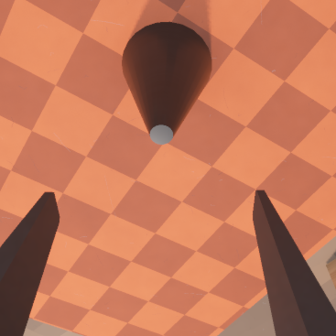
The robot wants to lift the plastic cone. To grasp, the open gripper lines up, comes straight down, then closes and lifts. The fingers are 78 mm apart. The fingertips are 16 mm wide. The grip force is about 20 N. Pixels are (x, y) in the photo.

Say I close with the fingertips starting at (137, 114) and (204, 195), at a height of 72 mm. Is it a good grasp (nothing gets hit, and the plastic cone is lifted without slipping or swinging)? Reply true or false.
false
